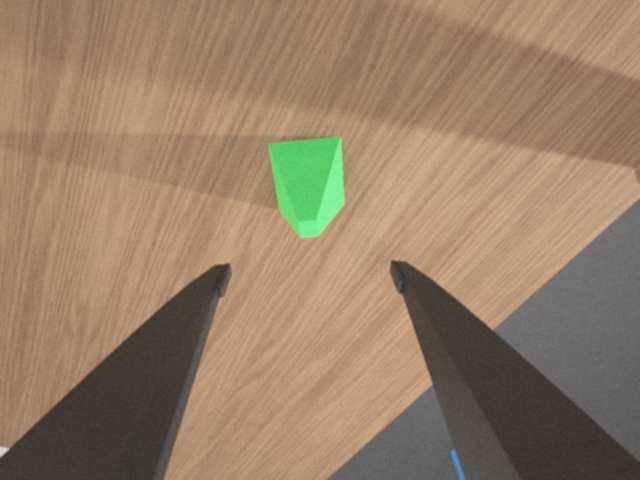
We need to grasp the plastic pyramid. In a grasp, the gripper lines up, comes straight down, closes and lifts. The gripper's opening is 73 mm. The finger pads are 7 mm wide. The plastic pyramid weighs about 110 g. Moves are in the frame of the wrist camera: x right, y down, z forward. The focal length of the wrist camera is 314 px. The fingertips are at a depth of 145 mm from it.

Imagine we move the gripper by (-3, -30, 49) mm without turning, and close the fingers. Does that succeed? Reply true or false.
true

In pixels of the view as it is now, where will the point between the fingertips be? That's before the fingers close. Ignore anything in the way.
(308, 212)

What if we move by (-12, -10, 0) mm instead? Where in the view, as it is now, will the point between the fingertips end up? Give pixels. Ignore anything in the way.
(284, 246)

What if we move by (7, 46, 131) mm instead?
(322, 306)

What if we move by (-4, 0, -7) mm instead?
(302, 268)

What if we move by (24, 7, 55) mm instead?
(351, 269)

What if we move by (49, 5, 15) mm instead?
(407, 274)

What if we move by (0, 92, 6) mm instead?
(311, 456)

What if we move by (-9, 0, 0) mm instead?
(291, 267)

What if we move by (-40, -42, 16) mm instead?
(234, 181)
